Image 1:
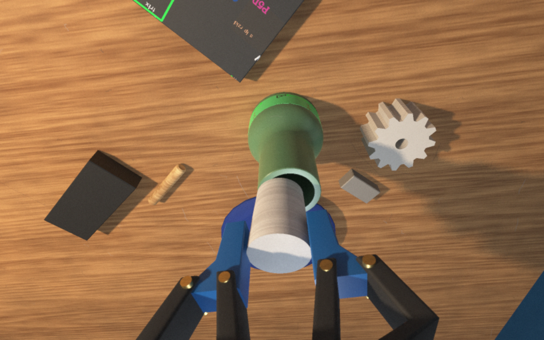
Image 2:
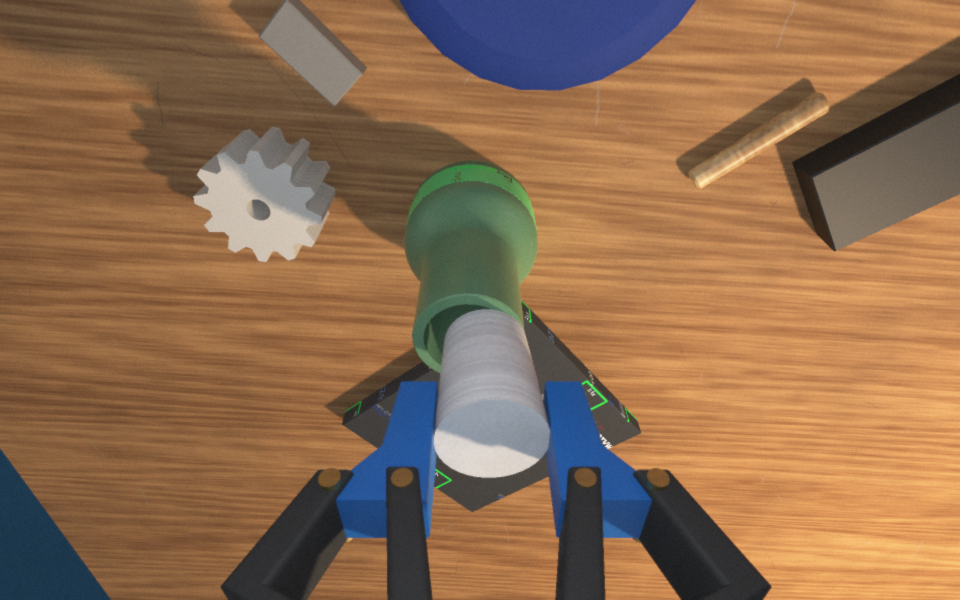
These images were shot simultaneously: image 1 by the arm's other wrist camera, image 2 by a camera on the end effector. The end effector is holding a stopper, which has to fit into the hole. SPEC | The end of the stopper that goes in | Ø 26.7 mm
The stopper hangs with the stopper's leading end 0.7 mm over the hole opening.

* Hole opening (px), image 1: x=289, y=193
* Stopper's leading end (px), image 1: x=280, y=195
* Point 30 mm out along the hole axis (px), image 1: x=292, y=237
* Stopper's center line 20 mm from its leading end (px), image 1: x=279, y=224
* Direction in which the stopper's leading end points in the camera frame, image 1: [0.03, -0.62, 0.78]
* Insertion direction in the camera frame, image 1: [0.00, -0.60, 0.80]
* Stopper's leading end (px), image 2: x=485, y=342
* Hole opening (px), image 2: x=468, y=340
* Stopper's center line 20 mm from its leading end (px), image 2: x=488, y=389
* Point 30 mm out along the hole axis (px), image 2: x=466, y=417
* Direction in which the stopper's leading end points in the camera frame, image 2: [-0.04, -0.58, 0.82]
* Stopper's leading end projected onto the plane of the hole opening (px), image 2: x=485, y=340
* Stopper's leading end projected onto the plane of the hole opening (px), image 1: x=279, y=194
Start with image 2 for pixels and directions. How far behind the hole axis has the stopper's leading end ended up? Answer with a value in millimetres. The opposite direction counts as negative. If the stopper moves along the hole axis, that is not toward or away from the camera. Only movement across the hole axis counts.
0
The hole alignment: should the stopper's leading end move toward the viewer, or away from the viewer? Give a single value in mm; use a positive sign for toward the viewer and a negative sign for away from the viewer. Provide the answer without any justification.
0
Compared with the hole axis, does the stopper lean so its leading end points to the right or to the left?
Left
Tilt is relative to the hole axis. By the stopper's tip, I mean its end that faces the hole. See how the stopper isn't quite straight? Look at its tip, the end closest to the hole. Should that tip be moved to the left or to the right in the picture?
Right
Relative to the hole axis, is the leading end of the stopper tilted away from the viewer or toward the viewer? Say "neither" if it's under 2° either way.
neither
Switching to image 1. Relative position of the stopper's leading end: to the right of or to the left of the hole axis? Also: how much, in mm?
5 mm left
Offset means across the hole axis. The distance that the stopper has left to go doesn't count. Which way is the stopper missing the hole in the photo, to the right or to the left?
It's missing it to the left.
